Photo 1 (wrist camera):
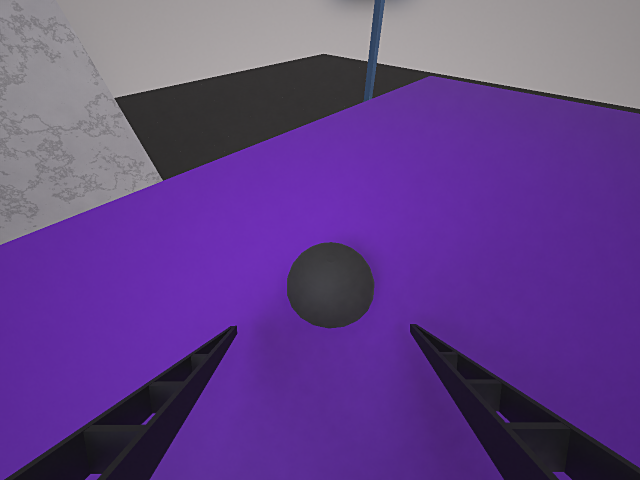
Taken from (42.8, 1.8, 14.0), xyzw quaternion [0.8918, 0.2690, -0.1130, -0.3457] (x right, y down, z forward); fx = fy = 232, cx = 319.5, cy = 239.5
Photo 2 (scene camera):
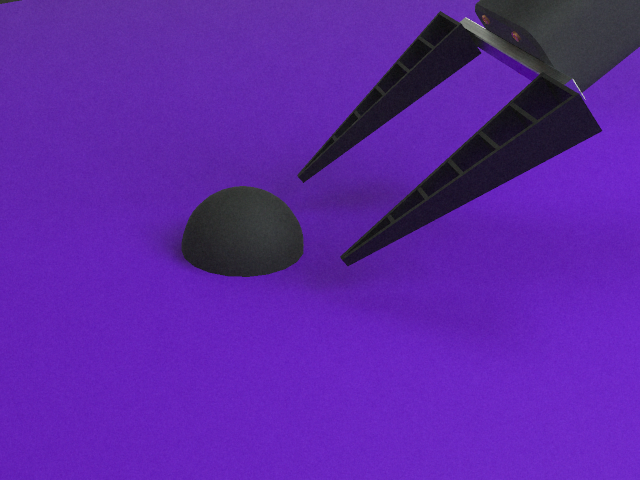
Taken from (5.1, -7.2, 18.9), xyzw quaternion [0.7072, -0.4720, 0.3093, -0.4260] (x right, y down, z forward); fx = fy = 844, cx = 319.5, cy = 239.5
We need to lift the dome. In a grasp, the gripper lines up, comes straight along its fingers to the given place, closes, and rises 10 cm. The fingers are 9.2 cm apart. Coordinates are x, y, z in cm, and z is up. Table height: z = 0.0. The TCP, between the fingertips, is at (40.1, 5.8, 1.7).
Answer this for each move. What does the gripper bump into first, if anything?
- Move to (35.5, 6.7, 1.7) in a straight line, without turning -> The dome
